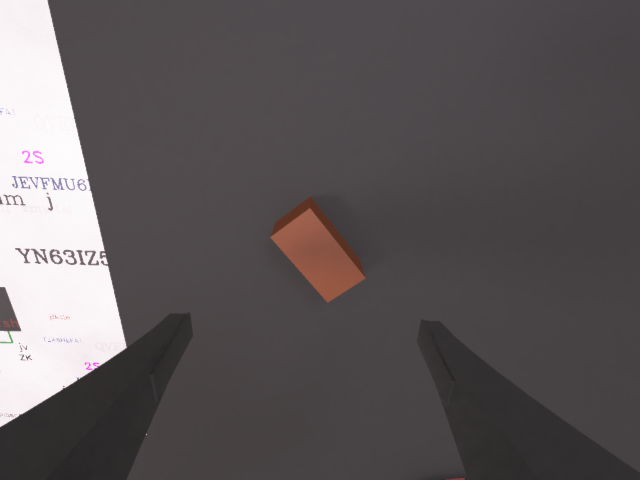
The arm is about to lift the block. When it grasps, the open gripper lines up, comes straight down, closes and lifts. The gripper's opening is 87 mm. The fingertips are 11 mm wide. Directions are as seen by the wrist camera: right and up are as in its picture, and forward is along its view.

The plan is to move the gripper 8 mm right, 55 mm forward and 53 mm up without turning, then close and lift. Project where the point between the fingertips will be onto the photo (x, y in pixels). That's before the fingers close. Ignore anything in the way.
(325, 205)

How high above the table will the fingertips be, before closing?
10 mm

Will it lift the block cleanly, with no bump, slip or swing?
No.
